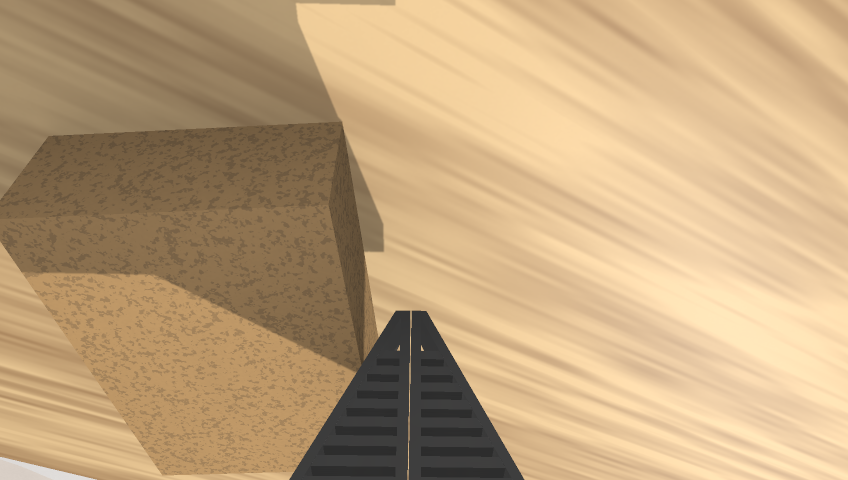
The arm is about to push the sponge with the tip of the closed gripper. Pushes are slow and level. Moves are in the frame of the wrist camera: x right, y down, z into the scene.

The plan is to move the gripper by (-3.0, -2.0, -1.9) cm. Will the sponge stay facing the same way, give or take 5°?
No.
